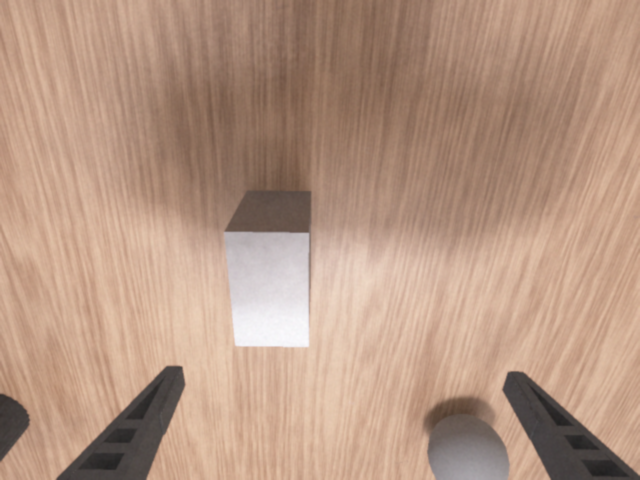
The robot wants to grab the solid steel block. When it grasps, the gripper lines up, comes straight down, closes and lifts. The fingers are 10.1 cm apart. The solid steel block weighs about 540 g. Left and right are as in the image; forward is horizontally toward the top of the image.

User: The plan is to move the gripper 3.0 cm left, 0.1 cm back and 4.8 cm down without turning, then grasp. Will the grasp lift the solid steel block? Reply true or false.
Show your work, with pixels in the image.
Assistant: Open fingertips: (151, 292) and (386, 297)
Their height above the table: 3.0 cm
Way in: clear.
The fingers overlap it by 1.7 cm from their tips.
Width at the pads: 2.9 cm
Once gripped, the pads press on it head-on.
Weight: about 540 g
Center of mass: (275, 263), 1.2 cm horizontally from the middle of where it's gripped
The pads can hold that.
Answer: true

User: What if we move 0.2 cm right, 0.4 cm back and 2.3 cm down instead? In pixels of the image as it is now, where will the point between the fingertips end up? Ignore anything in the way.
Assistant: (345, 338)

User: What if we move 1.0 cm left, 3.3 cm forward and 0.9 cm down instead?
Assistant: (311, 273)

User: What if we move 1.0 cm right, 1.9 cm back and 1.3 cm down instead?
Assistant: (369, 391)
